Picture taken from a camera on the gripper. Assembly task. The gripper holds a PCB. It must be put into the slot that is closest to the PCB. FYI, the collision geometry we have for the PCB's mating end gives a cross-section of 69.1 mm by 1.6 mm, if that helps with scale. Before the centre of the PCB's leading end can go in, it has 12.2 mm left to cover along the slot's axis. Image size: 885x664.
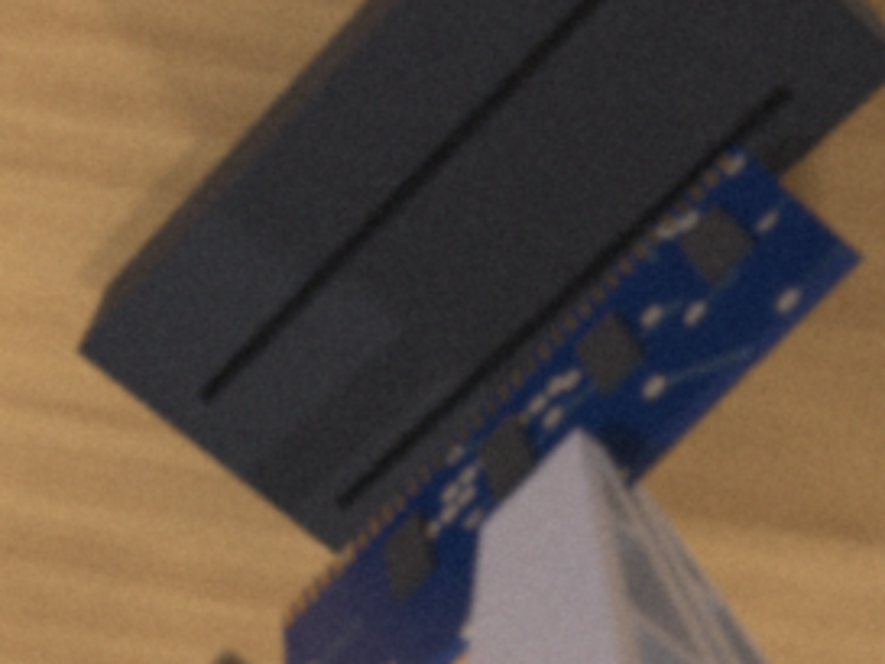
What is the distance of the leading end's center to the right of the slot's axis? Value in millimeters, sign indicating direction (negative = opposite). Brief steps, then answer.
Leading end at (502, 393), slot at (547, 315)
Gap along the axis ≈ 12.2 mm
Pushed straight in, it lands at (503, 341)
Its miss has a component of 43.5 px to the left
Scale that way ≈ 9.2 px/mm
Offset = 43.5 / 9.2 = 4.7 mm
Final answer: -4.7
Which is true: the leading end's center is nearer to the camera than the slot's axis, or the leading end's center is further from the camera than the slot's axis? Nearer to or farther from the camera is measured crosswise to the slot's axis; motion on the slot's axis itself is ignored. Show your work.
Leading end at (502, 393), slot at (547, 315)
Gap along the axis ≈ 12.2 mm
Pushed straight in, it lands at (503, 341)
Its miss has a component of 25.3 px further from the camera
Scale that way ≈ 8.13 px/mm
Offset = 25.3 / 8.13 = 3.1 mm
Final answer: Further
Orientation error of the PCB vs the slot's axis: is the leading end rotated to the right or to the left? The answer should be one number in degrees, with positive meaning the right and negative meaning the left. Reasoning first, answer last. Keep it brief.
Leading end at (502, 393)
10 mm back along its center line: (517, 430)
If it were straight, that would be at (502, 441)
The difference has a component of 15.1 px to the right
At about 10.17 px/mm, that's 15.1 / 10.17 = 1.5 mm
Its rear end leans asin(1.5 / 10) = 9° that way, so its leading end points to the left
Final answer: -9
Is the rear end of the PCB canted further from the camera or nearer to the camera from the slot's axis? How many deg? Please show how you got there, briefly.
Leading end at (502, 393)
10 mm back along its center line: (517, 430)
If it were straight, that would be at (502, 441)
The difference has a component of 10.2 px nearer to the camera
At about 8.72 px/mm, that's 10.2 / 8.72 = 1.2 mm
Its rear end leans asin(1.2 / 10) = 7° that way, so its leading end points further from the camera
Final answer: 7 degrees nearer
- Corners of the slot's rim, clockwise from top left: (339, 497), (774, 92), (788, 104), (351, 507)
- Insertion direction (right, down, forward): [0.14, -0.45, 0.88]
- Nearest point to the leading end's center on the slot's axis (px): (548, 366)
